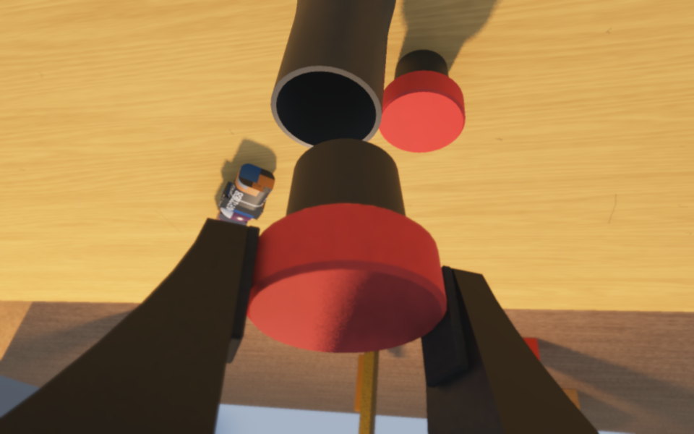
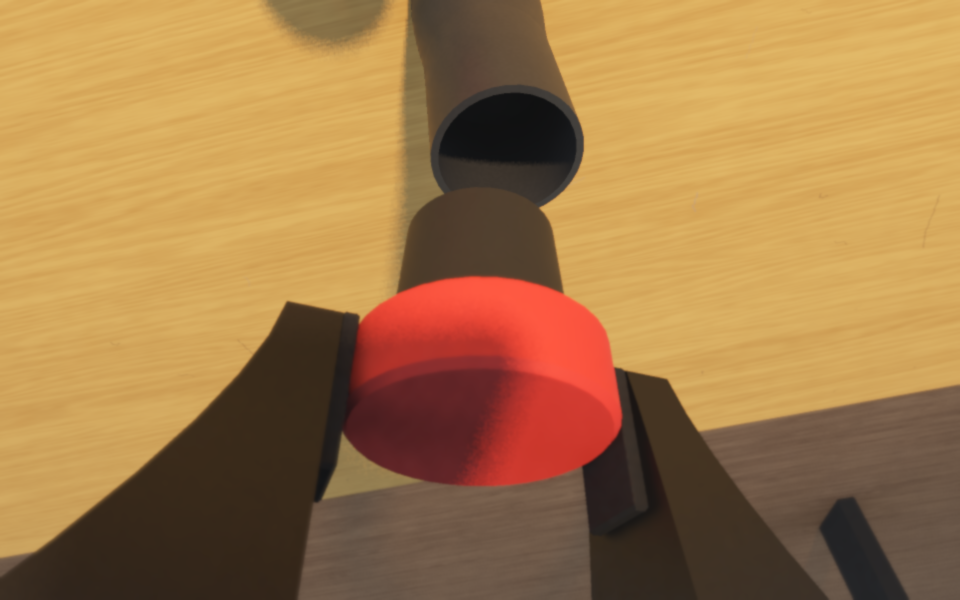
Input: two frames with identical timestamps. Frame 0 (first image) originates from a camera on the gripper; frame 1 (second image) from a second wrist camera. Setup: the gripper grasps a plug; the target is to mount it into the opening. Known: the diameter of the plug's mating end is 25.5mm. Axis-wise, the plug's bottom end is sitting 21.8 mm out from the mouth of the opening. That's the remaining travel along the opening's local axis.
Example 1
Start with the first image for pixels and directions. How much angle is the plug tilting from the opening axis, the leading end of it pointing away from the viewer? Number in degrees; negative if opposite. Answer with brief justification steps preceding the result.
If it were straight, the plug would be seen about 51° from end-on
It's seen about 47° from end-on
Its back end leans 51 - 47 = 4° toward the viewer, so its leading end points away from the viewer
=> 4
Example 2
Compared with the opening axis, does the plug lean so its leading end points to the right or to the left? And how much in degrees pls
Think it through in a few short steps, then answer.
Leading end at (345, 178)
30 mm back along its center line: (345, 298)
If it were straight, that would be at (330, 302)
The difference has a component of 14.2 px to the right
At about 5.39 px/mm, that's 14.2 / 5.39 = 2.6 mm
Its back end leans asin(2.6 / 30) = 5° that way, so its leading end points to the left
=> left, 5 degrees
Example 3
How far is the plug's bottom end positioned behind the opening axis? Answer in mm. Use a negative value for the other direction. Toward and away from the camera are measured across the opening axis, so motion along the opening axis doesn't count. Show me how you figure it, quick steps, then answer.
The first image: leading end at (345, 178), opening at (326, 113)
The second image: leading end at (480, 243), opening at (507, 157)
Let g be the gap along the axis, d the offset away from the first image's camera, and s the offset to the right in the first image
s ≈ 7.1 mm
In the first image it looks 13.1 mm out along the axis: 0.68 g + 0.73 d - 0.03 s = 13.1
In the second image it looks 12.2 mm out along the axis: 0.58 g - 0.77 d - 0.28 s = 12.2
Solving: g = 21.8 mm, d = -2.0 mm
=> -2.0
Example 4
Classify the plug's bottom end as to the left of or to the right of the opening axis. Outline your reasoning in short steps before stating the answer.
Leading end at (345, 178), opening at (326, 113)
Gap along the axis ≈ 21.8 mm
Pushed straight in, it lands at (354, 112)
Its miss has a component of 27.7 px to the right
Scale that way ≈ 3.9 px/mm
Offset = 27.7 / 3.9 = 7.1 mm
=> right
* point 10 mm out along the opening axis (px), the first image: (320, 141)
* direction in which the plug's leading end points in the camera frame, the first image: [0.00, -0.79, 0.62]
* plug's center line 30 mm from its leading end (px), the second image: (480, 409)
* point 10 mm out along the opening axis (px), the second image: (515, 190)
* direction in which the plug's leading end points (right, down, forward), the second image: [0.00, -0.79, 0.62]
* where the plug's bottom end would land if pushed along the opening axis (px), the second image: (468, 164)
